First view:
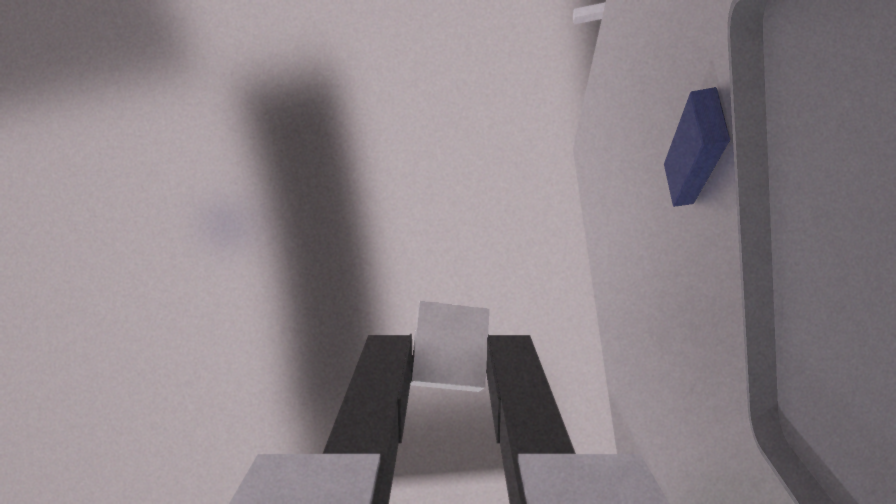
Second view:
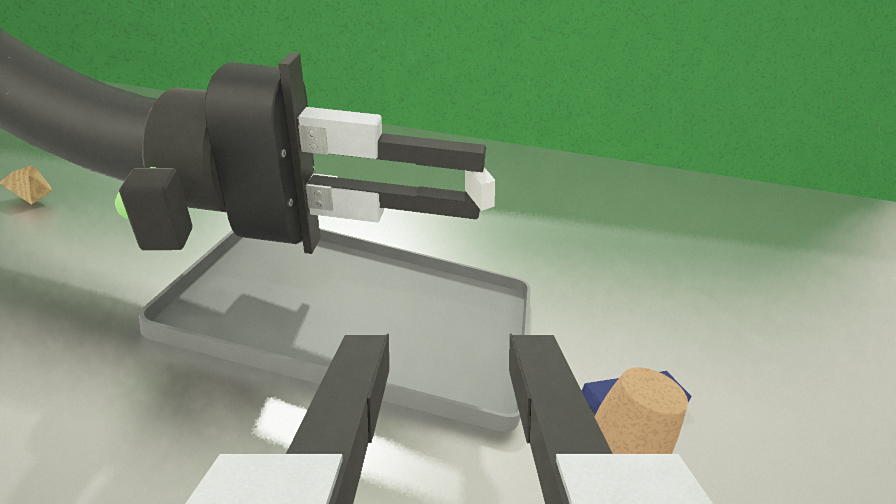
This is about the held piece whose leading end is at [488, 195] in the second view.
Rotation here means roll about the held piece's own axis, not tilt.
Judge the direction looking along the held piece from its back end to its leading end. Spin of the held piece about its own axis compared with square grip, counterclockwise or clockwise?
Clockwise
